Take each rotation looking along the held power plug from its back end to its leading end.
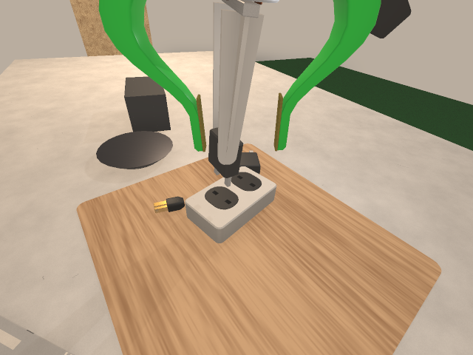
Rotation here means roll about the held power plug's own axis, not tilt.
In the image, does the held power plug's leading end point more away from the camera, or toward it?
away
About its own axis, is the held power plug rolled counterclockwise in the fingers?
yes
